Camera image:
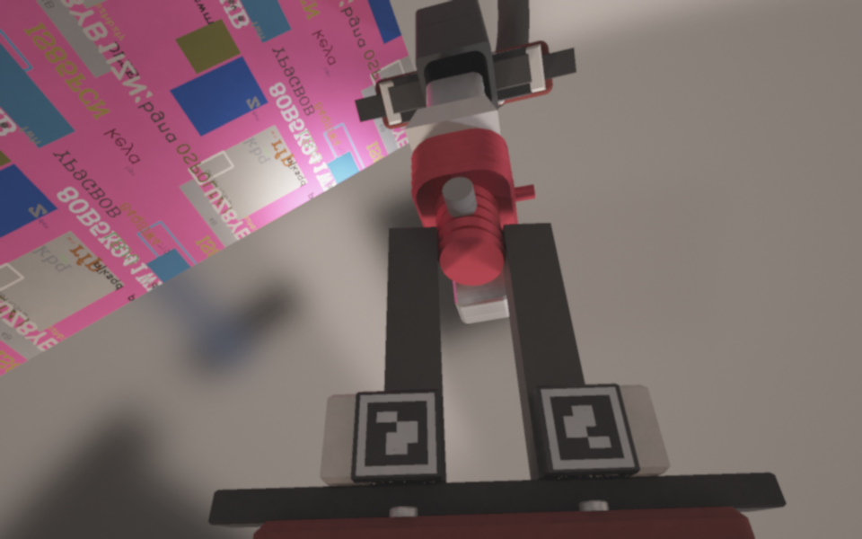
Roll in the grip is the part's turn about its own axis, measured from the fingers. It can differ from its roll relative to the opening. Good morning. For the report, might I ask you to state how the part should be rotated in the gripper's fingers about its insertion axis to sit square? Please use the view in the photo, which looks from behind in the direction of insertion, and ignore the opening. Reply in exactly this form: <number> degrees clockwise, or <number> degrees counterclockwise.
12 degrees clockwise
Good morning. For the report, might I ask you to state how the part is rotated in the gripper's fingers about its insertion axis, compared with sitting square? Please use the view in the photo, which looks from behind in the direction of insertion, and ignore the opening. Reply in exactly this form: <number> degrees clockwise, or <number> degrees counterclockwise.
12 degrees counterclockwise
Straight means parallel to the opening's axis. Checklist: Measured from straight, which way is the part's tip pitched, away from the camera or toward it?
The tip is pitched 10° toward the camera.
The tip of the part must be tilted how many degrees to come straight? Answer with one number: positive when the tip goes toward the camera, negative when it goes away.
-10°
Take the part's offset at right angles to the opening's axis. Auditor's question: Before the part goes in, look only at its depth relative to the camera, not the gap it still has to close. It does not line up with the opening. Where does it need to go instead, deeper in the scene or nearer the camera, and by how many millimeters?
Nearer the camera, 2.7 mm
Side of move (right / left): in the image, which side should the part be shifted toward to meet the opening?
Right
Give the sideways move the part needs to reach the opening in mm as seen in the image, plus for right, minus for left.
+1.0 mm
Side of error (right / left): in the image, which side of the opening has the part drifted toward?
Left
